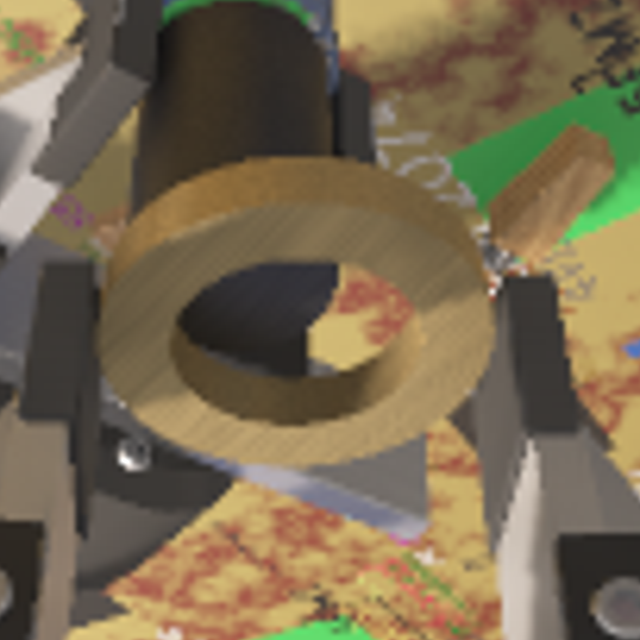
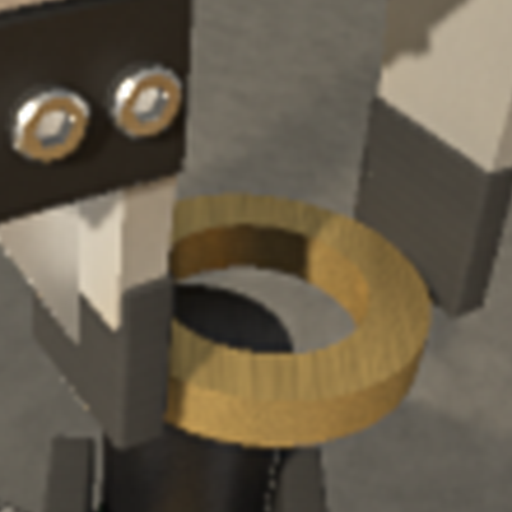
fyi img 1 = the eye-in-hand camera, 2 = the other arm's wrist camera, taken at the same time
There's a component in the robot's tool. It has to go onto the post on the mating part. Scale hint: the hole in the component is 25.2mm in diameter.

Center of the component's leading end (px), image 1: x=294, y=299
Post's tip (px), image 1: x=229, y=281
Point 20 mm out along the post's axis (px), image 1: x=223, y=436
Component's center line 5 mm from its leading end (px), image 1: x=295, y=335
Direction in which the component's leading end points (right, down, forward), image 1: [0.05, -0.61, 0.79]
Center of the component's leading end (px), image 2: x=255, y=329
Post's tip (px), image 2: x=198, y=341
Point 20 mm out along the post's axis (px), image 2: x=211, y=197
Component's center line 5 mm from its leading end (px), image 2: x=260, y=295
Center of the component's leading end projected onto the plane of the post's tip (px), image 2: x=254, y=333
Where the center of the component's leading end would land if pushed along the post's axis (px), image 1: x=294, y=295
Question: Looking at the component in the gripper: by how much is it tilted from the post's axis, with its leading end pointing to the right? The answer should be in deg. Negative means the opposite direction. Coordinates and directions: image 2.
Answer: -1
